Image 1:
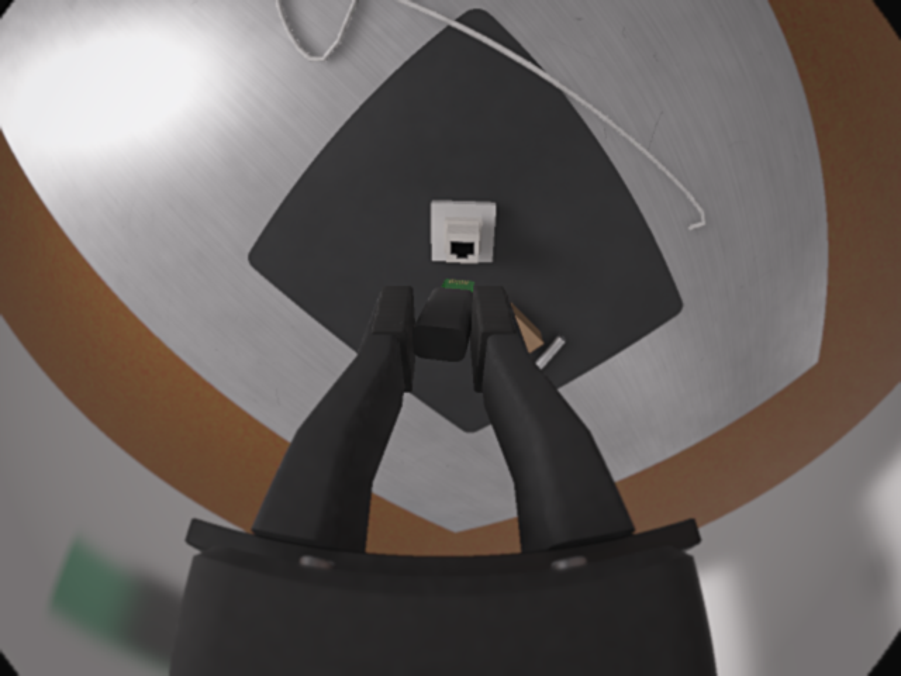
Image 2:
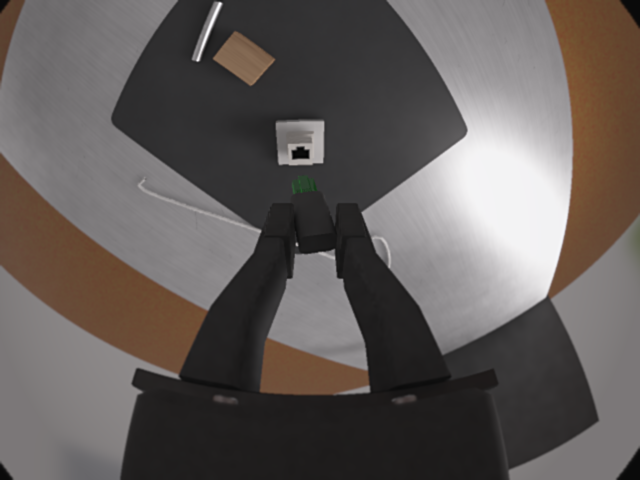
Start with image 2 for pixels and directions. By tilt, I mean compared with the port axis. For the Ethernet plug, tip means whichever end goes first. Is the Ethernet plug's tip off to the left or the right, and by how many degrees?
The left, 7°

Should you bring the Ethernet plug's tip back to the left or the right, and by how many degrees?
The right, 7°

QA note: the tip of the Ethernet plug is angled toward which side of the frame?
Left

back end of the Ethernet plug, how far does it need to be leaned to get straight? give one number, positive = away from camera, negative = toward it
-6°
